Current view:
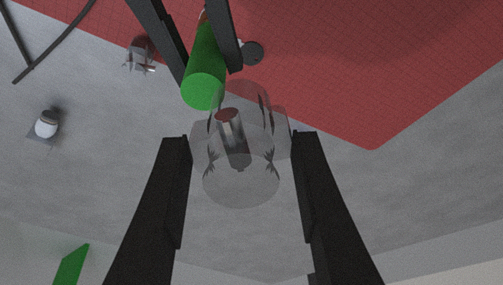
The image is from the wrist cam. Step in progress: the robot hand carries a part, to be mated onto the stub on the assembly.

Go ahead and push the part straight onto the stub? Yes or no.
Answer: No. Swing the part's tail end 5 degrees away from the camera, pivoting on its leading end. Shift the part 16 mm left and 2 mm toward the camera. Then slide it straight on.
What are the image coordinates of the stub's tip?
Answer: (202, 92)
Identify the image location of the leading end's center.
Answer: (240, 106)
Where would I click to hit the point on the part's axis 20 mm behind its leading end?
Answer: (240, 134)
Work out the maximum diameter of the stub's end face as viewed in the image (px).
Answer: 45
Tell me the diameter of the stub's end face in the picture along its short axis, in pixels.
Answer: 37
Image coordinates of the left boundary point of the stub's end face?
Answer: (180, 90)
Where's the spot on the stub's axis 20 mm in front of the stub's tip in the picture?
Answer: (197, 122)
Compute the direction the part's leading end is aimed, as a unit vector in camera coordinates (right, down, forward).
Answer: [-0.03, -0.59, 0.80]
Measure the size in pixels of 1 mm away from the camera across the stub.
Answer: 2.1
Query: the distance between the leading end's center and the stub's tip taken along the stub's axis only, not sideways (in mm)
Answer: 4
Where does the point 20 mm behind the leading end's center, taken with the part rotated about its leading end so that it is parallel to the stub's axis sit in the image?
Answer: (241, 138)
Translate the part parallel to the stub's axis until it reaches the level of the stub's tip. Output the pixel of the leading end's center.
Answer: (240, 100)
